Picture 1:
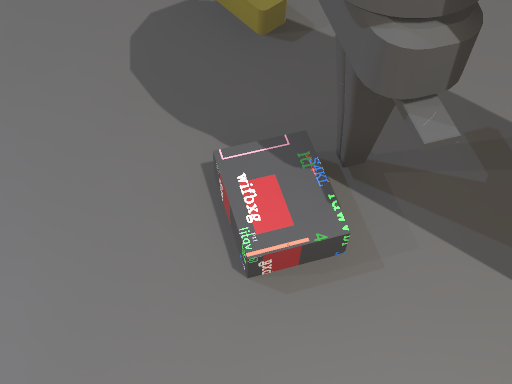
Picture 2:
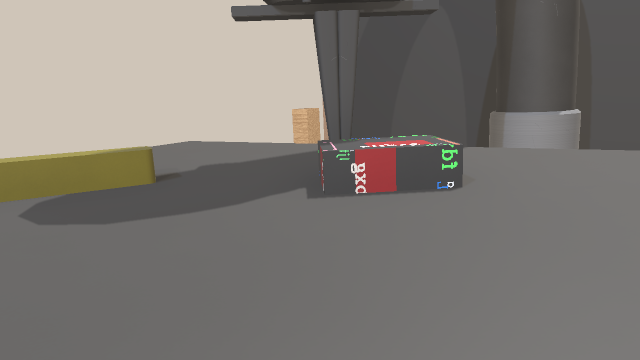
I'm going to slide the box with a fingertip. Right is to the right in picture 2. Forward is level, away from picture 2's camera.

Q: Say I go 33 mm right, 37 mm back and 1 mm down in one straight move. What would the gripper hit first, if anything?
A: The box
